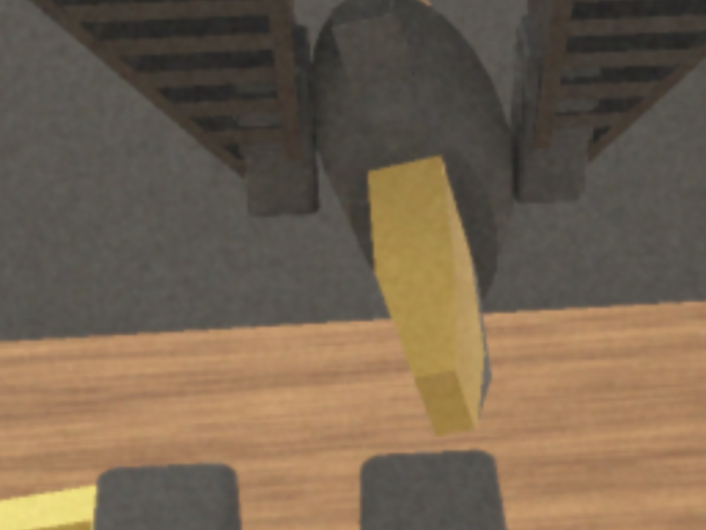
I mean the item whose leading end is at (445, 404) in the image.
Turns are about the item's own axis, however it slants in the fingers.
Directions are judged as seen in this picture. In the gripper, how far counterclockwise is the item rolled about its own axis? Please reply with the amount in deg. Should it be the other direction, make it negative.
13.5

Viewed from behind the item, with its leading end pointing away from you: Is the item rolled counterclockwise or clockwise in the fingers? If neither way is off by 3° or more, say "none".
Clockwise
